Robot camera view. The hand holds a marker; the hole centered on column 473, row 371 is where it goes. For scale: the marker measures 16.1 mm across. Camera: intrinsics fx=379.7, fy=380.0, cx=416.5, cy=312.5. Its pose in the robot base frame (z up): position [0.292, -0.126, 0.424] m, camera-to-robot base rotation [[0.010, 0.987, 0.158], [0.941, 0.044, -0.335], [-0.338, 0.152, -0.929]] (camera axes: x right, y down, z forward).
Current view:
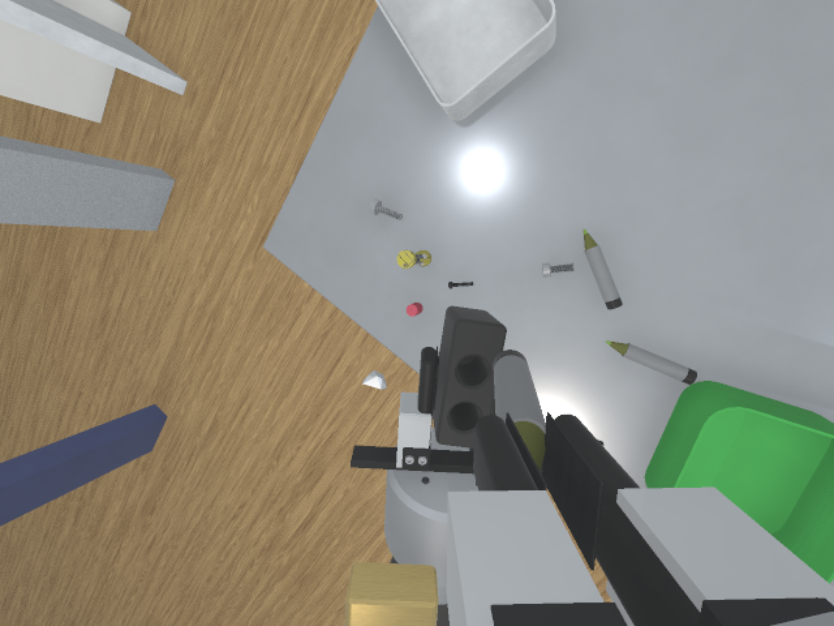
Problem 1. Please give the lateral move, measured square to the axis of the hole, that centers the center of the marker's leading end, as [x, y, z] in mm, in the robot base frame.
[7.7, -14.6, 5.5]
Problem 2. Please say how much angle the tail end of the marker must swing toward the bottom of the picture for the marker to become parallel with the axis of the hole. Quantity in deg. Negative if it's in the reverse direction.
-2.0
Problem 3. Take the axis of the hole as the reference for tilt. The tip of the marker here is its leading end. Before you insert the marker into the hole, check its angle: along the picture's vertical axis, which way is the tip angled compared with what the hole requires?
Up
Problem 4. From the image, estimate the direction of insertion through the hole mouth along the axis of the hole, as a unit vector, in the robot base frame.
[-0.02, -0.36, -0.93]
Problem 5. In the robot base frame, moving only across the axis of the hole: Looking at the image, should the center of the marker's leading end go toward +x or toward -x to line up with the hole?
+x
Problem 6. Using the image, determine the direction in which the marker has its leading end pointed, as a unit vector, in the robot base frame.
[-0.05, -0.16, -0.99]
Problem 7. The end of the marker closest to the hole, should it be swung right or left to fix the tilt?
It should be swung left.
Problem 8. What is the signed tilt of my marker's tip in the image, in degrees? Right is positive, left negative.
11.7°
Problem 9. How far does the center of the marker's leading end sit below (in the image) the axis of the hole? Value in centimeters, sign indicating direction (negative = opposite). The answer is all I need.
-0.8
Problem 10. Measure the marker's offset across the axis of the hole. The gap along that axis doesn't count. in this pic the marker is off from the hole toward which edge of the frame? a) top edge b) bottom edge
a
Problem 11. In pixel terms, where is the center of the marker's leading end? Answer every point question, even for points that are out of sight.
(510, 364)
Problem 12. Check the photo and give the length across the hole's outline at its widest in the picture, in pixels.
32 px
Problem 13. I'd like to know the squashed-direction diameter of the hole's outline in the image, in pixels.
30 px
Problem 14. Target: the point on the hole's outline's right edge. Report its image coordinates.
(488, 371)
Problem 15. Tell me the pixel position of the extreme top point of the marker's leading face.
(510, 351)
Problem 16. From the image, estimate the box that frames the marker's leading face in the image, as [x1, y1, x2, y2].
[495, 351, 525, 378]
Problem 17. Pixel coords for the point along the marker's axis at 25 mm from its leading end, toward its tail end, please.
(513, 385)
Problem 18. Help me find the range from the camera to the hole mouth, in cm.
20.2 cm
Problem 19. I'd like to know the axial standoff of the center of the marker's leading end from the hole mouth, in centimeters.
1.3 cm
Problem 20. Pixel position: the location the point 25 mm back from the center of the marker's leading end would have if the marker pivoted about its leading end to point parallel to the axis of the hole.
(526, 383)
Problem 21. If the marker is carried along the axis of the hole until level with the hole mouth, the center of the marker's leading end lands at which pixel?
(503, 357)
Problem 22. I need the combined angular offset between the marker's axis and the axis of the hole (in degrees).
11.9 degrees
